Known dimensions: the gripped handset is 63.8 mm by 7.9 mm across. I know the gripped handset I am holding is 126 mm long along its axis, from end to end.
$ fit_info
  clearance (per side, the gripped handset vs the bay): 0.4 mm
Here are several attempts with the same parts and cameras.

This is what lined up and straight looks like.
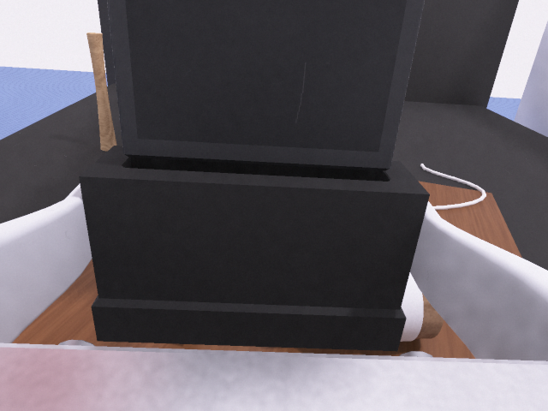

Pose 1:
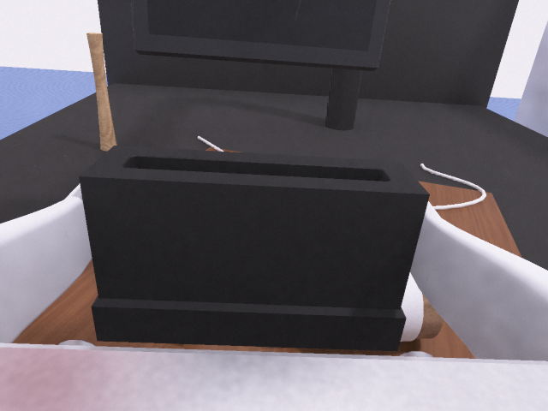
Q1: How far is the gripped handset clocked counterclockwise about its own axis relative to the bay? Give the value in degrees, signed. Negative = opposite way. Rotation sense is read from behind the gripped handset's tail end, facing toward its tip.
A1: 5
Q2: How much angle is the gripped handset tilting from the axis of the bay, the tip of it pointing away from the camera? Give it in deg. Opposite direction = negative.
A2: 0
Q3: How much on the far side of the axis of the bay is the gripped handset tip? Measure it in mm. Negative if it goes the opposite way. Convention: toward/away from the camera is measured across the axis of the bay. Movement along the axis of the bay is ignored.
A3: 19.8
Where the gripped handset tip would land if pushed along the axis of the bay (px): (256, 143)
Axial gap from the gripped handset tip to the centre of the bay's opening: 22.8 mm

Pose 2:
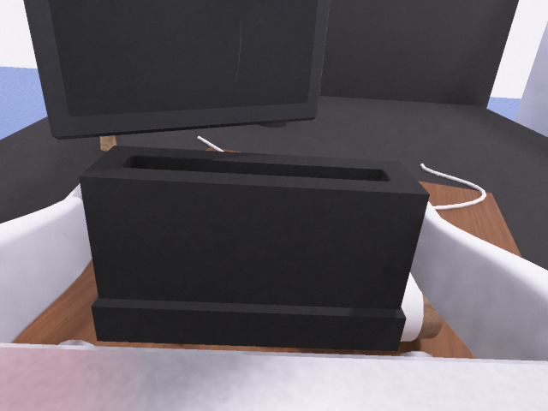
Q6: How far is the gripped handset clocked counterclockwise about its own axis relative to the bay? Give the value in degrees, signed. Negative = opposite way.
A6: 25
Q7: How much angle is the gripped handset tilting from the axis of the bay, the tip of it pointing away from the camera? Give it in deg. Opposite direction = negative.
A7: 2
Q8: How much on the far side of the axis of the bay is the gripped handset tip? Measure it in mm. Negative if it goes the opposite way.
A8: 4.8
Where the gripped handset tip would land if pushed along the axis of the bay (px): (199, 159)
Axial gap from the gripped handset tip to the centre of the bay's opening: 8.9 mm

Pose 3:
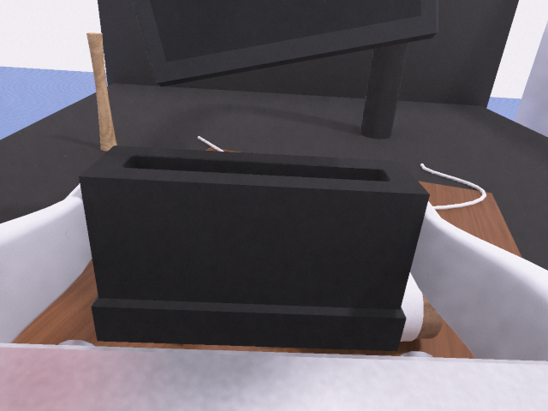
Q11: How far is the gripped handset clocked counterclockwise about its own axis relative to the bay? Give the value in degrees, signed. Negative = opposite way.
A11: 0
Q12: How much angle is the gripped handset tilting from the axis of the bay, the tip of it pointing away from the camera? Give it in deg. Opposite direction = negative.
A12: 0
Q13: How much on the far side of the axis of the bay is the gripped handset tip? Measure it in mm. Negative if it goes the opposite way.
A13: 4.5
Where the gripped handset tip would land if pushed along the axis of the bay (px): (285, 163)
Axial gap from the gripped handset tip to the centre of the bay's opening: 25.0 mm

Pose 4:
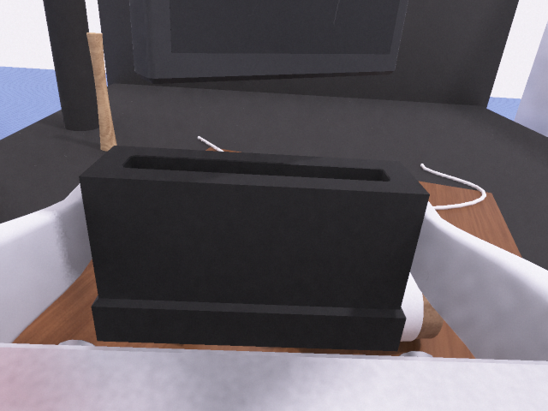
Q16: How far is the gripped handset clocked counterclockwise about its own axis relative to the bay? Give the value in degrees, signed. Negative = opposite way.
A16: 35
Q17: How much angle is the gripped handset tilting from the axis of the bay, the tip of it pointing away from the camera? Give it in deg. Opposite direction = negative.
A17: 0
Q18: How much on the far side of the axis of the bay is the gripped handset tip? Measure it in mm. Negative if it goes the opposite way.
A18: -3.5
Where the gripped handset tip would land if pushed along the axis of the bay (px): (280, 174)
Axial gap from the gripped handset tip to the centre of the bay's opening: 22.8 mm

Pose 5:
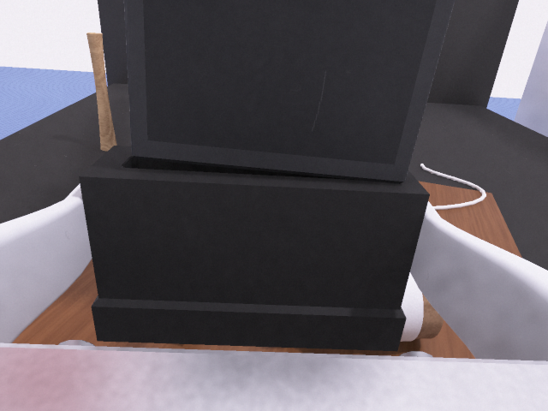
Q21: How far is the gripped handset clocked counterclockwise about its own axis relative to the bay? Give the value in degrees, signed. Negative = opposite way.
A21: 0
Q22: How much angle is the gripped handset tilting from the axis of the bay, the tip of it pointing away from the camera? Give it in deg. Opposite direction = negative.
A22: 0
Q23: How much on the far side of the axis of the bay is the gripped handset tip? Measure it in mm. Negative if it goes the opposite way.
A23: -3.2
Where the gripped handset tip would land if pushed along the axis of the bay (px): (270, 173)
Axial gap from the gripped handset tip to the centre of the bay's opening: 1.6 mm

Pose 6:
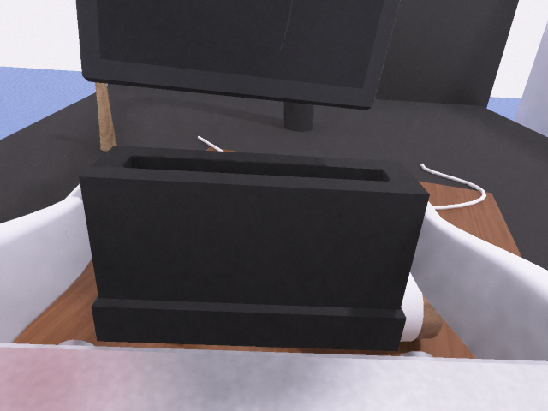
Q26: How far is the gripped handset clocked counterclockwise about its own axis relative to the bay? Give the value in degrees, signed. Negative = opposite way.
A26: 8
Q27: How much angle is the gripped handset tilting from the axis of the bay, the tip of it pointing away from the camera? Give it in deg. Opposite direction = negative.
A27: 3
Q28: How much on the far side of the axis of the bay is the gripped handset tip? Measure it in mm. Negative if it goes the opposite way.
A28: -0.2
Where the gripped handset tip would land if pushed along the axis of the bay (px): (235, 167)
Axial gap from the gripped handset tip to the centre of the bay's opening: 17.8 mm

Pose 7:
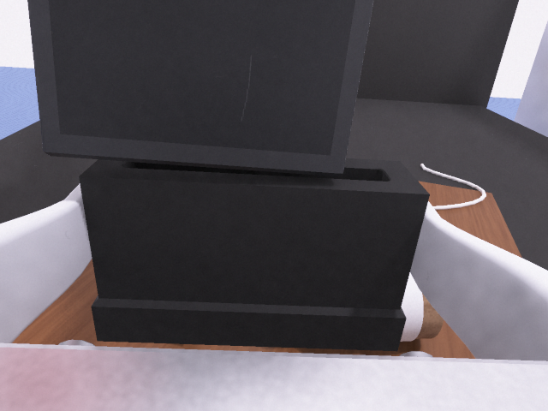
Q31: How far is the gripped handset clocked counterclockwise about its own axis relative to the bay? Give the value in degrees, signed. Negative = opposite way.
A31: 5
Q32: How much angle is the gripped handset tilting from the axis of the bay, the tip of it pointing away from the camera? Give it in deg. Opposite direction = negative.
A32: -5
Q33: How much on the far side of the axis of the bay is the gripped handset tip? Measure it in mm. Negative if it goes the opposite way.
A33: -7.6
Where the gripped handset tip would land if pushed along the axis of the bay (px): (202, 178)
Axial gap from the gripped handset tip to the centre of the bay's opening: 3.6 mm
